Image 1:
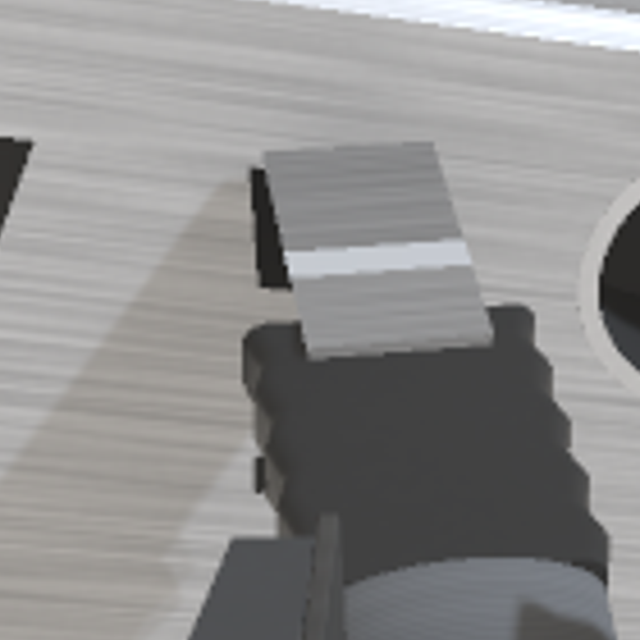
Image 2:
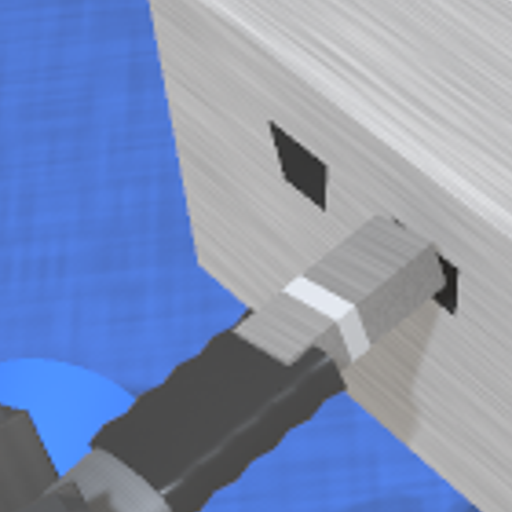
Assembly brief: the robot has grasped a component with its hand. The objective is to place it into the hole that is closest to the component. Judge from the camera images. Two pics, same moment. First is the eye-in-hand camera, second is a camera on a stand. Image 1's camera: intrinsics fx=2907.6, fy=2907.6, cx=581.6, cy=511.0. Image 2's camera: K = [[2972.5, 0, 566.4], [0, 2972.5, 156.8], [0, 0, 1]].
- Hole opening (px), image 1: (335, 237)
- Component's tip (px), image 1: (346, 190)
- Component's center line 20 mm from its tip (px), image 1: (407, 418)
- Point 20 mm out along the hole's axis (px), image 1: (383, 395)
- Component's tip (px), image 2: (416, 250)
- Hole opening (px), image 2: (429, 271)
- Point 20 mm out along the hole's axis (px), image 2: (249, 368)
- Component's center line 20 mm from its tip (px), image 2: (252, 384)
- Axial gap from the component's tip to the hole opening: 0.1 cm
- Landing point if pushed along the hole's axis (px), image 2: (425, 245)
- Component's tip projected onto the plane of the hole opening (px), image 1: (344, 183)
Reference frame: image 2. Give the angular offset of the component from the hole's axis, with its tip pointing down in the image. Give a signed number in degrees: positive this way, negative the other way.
-11
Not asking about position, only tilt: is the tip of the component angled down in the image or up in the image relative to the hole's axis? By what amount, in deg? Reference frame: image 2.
11 deg up
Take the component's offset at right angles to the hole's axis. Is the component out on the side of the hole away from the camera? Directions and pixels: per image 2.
No
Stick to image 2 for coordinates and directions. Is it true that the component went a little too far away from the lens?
No
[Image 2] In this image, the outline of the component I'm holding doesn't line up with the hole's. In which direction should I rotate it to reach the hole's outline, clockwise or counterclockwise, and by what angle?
Clockwise, 11°.
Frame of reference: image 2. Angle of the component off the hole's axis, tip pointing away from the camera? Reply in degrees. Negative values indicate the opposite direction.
-5
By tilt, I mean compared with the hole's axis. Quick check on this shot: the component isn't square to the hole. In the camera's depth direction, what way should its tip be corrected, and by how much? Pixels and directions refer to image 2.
Away from the camera, 5°
